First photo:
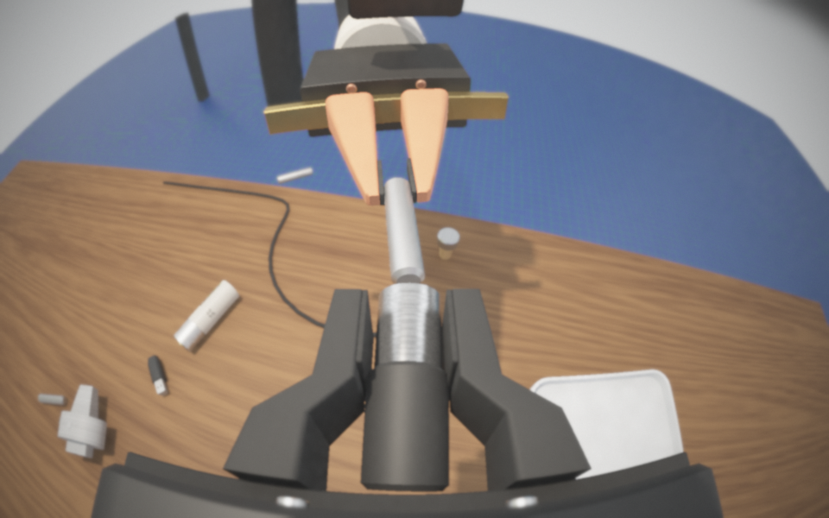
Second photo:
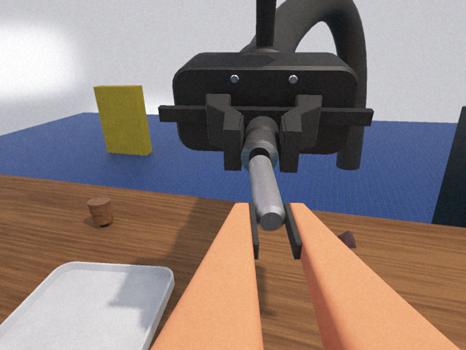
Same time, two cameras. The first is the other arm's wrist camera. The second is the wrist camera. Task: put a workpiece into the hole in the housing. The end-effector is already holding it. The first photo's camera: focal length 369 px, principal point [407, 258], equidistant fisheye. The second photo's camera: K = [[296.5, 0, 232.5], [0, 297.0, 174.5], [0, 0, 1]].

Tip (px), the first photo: [408, 281]
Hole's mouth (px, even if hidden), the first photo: [409, 299]
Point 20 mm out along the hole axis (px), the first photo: [411, 241]
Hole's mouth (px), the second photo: [259, 157]
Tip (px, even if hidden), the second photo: [259, 164]
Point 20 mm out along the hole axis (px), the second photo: [257, 174]
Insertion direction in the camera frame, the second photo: [0.12, -0.37, 0.92]
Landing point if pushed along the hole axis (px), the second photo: [260, 159]
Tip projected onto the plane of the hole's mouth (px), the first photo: [408, 300]
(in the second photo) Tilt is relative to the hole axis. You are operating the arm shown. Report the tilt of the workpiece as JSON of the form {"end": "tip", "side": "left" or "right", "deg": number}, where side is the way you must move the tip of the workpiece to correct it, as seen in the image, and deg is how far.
{"end": "tip", "side": "right", "deg": 7}
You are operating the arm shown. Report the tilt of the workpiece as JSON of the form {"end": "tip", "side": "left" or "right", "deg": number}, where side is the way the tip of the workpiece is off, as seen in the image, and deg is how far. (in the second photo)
{"end": "tip", "side": "left", "deg": 7}
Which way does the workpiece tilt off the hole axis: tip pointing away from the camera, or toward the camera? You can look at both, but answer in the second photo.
Toward
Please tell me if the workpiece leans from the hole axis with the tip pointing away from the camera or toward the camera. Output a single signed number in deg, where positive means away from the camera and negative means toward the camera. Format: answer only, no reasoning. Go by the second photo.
-4
